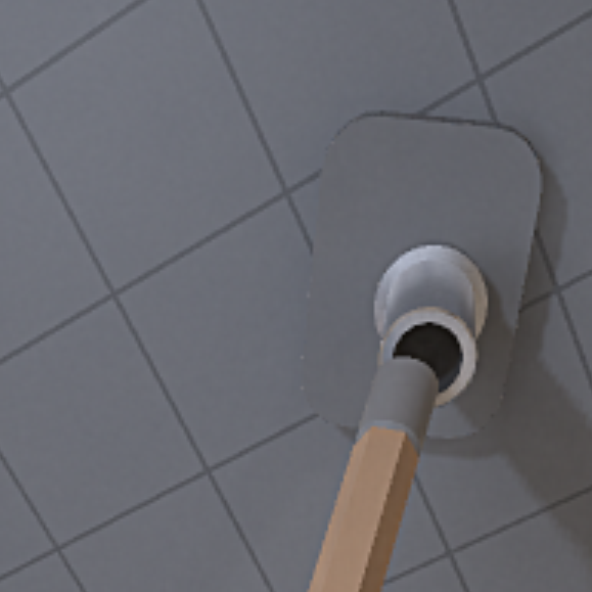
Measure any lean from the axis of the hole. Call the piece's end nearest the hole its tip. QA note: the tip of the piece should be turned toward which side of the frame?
Left

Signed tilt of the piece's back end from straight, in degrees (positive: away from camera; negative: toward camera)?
+25°

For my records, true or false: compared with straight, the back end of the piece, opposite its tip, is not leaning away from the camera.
False

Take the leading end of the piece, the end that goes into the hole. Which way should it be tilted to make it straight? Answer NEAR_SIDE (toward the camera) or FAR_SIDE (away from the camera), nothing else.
FAR_SIDE

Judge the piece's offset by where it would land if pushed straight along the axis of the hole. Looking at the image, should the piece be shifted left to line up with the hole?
No

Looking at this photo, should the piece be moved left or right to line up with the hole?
It should be moved right.

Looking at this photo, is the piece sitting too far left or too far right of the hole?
It's sitting too far left.

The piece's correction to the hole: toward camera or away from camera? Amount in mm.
Toward camera, 2 mm.
